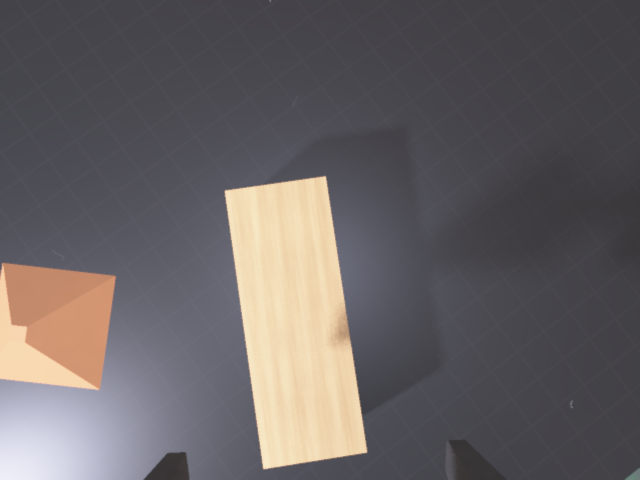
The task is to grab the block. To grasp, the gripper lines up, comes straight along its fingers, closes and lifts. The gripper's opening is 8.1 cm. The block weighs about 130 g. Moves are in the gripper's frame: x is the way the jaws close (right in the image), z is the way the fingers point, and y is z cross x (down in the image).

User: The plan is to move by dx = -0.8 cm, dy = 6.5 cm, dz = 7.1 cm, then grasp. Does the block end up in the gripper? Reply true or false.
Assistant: false

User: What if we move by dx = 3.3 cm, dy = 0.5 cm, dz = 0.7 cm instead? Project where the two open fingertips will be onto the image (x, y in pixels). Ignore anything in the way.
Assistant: [295, 456] and [537, 445]

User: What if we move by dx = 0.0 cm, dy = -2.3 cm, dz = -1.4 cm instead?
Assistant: [166, 436] and [464, 423]

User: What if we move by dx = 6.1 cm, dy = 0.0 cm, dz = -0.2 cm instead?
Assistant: [382, 461] and [638, 449]
